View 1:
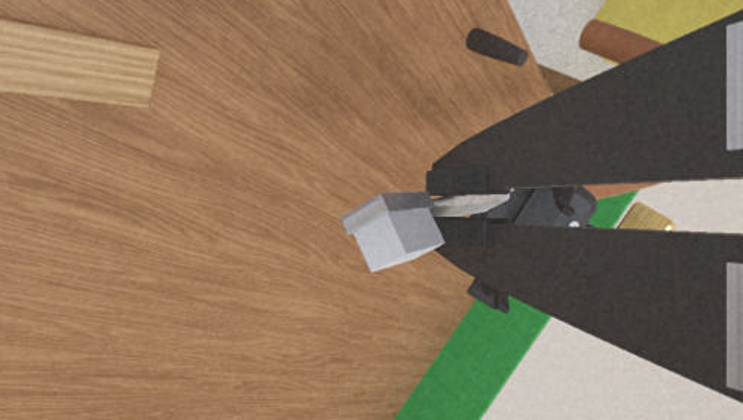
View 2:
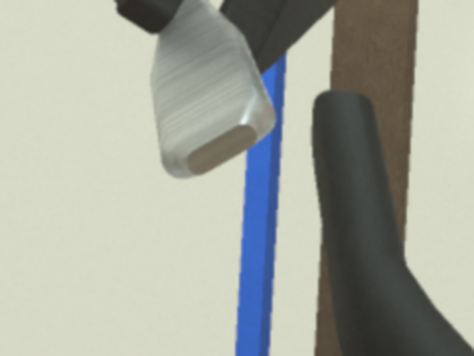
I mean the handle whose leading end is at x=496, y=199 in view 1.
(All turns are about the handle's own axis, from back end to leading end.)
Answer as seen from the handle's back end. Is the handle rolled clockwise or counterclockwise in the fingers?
Counterclockwise
